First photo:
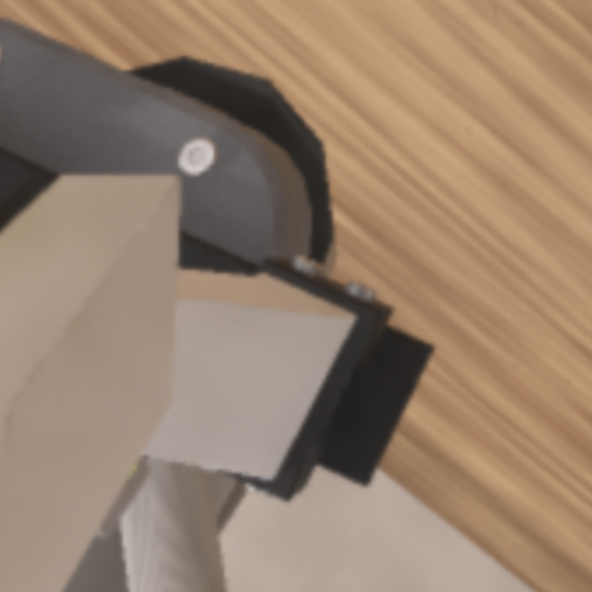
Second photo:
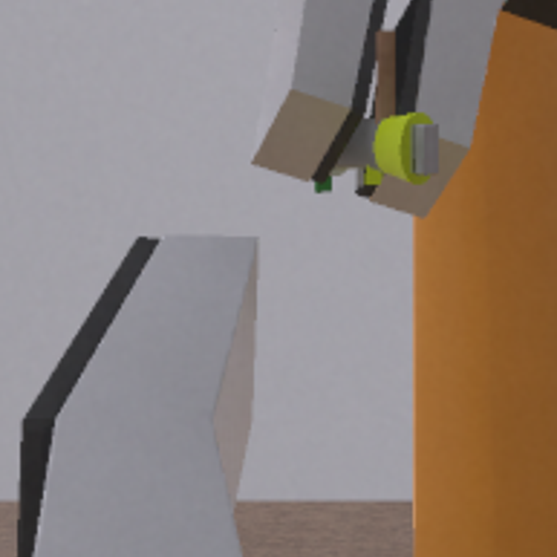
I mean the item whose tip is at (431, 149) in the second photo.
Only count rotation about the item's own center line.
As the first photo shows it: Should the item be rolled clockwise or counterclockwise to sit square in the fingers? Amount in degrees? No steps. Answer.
counterclockwise, 19°
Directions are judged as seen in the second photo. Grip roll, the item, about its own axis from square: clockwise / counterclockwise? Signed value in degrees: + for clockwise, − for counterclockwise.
-19
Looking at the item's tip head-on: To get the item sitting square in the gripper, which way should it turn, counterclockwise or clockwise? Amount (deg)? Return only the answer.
clockwise, 19°
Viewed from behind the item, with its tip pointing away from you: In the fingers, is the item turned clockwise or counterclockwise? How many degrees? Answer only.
clockwise, 19°
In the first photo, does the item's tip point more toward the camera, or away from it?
away
